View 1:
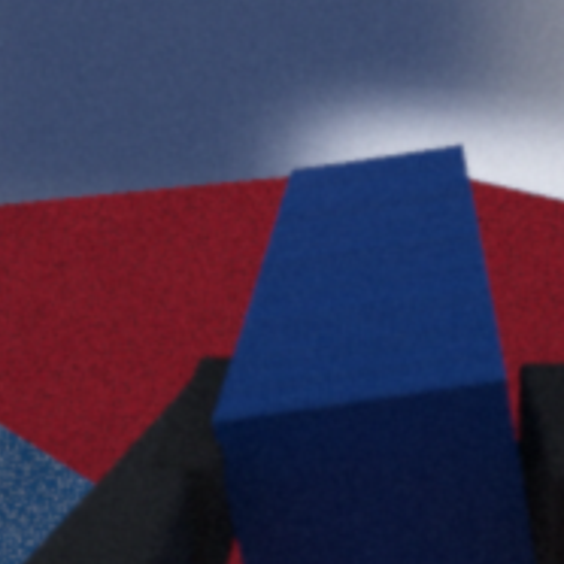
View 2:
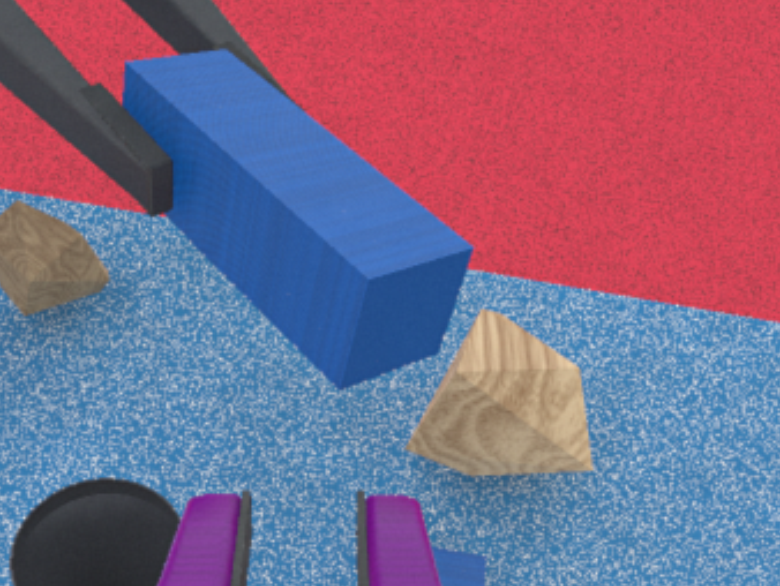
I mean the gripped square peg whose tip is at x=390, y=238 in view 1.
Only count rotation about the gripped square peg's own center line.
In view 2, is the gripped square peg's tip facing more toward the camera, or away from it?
toward

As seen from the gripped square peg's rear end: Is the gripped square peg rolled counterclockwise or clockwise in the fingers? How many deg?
counterclockwise, 10 deg

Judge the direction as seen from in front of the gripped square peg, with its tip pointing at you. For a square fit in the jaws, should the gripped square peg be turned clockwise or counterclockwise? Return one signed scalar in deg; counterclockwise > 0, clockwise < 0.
10
